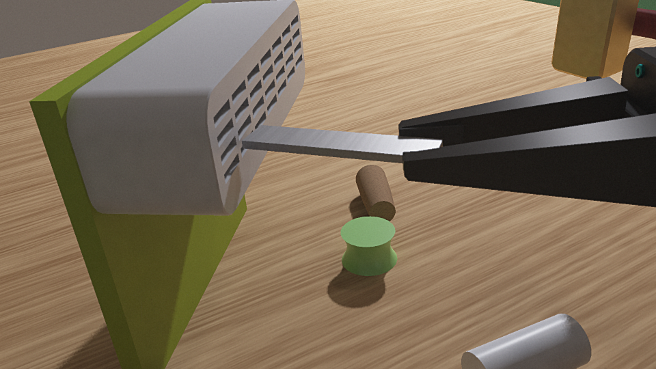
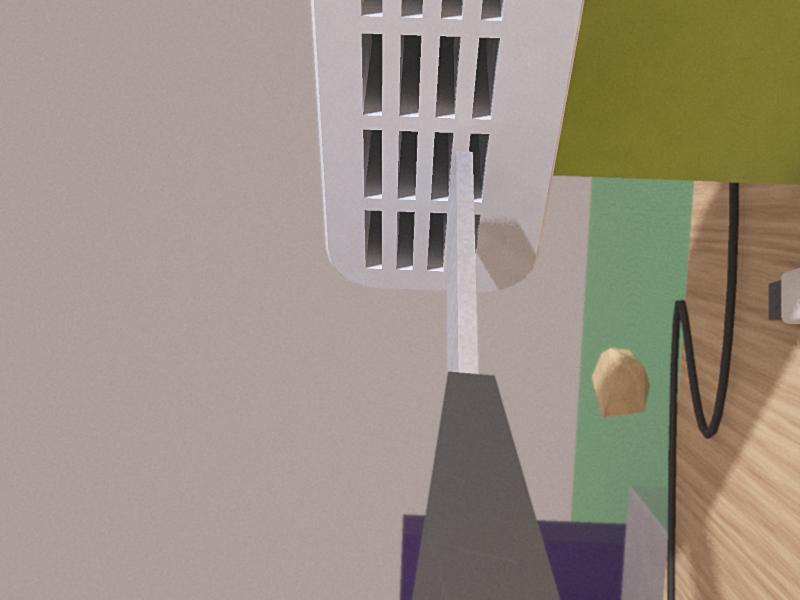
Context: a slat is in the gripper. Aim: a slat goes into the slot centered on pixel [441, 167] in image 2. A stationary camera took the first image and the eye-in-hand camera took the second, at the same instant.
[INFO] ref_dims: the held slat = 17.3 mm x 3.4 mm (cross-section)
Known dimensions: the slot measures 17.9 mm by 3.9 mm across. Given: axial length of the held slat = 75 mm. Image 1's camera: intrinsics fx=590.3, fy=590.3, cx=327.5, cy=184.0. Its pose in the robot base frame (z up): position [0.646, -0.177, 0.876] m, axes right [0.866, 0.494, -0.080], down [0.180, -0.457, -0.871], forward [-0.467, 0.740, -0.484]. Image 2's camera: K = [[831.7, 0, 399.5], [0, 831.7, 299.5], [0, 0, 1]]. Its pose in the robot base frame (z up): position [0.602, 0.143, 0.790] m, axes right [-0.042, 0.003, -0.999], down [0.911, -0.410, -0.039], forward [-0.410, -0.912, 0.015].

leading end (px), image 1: [251, 136]
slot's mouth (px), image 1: [244, 126]
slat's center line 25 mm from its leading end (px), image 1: [309, 141]
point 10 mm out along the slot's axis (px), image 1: [268, 126]
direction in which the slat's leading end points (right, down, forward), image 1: [-0.94, -0.10, 0.32]
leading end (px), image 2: [459, 179]
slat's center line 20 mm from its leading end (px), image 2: [460, 253]
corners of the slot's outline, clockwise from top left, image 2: [434, 132], [453, 132], [448, 201], [430, 200]
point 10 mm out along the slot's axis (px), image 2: [441, 196]
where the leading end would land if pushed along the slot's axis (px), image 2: [459, 172]
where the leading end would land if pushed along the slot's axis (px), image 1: [245, 136]

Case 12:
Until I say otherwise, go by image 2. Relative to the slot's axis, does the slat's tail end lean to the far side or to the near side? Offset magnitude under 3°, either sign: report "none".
far side

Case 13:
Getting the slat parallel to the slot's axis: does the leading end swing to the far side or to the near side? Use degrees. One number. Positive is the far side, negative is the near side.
+11

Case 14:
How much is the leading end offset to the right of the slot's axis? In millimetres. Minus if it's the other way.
+3.7

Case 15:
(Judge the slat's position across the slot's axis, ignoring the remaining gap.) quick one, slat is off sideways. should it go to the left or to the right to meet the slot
to the left

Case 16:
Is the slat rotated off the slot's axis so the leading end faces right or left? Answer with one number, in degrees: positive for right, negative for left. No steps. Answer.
0

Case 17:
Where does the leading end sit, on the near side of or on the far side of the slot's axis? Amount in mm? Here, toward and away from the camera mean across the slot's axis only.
1.3 mm to the far side

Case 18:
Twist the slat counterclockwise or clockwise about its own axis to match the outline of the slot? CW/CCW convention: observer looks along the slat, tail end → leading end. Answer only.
counterclockwise

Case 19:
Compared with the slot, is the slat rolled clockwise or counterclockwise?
clockwise

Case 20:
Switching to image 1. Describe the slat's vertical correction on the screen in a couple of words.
Move it up

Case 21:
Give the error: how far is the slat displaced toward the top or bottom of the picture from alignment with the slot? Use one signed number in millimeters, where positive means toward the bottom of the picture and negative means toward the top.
+3.9 mm
